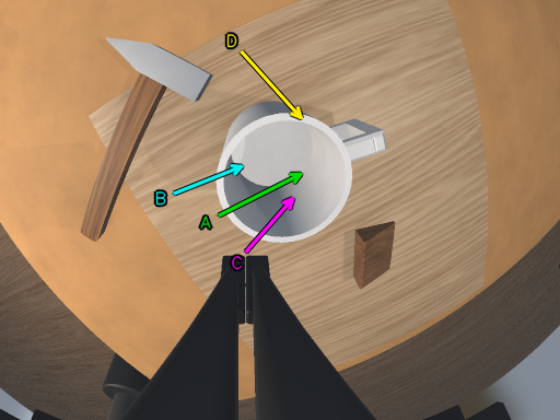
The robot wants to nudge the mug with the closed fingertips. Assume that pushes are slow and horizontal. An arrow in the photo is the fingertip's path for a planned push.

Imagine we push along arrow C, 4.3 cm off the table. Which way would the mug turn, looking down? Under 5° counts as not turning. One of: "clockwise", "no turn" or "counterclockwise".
counterclockwise
